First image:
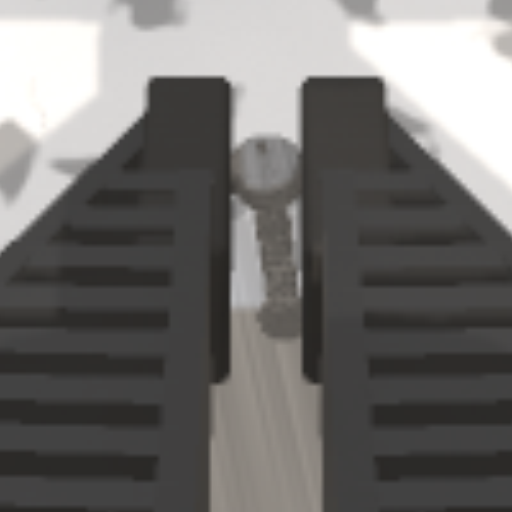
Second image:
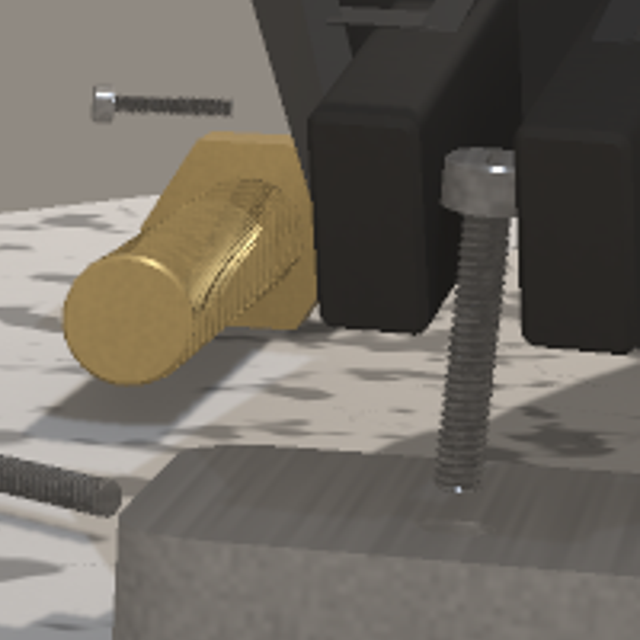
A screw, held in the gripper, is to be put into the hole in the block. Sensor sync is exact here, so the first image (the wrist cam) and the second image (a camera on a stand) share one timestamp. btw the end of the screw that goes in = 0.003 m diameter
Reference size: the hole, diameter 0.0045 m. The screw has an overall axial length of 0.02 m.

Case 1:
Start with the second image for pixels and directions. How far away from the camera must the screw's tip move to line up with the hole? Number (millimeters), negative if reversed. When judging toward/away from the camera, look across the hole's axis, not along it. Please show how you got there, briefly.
The second image: leading end at (457, 486), hole at (454, 527)
The first image: leading end at (282, 296), hole at (284, 317)
Let g be the gap along the axis, d the offset away from the second image's camera, and s the offset to the right in the second image
s ≈ 0.0 mm
In the second image it looks 2.5 mm out along the axis: 0.98 g + 0.19 d = 2.5
In the first image it looks 1.8 mm out along the axis: 0.45 g - 0.86 d - 0.26 s = 1.8
Solving: g = 2.7 mm, d = -0.7 mm
=> 0.7
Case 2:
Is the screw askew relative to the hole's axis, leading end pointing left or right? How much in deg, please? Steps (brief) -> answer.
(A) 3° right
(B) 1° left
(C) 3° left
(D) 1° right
Leading end at (457, 486)
20 mm back along its center line: (494, 164)
If it were straight, that would be at (477, 157)
The difference has a component of 16.8 px right
At about 17.27 px/mm, that's 16.8 / 17.27 = 1.0 mm
Its tail end leans asin(1.0 / 20) = 3° that way, so its leading end points left
=> C
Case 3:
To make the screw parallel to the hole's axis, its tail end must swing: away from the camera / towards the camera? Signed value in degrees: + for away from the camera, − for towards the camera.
6
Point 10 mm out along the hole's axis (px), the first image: (285, 264)
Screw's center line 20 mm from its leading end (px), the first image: (265, 163)
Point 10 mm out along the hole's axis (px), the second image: (464, 365)
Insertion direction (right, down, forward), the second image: [-0.02, 0.99, 0.16]
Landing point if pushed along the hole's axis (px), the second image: (454, 529)
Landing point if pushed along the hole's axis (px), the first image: (282, 310)
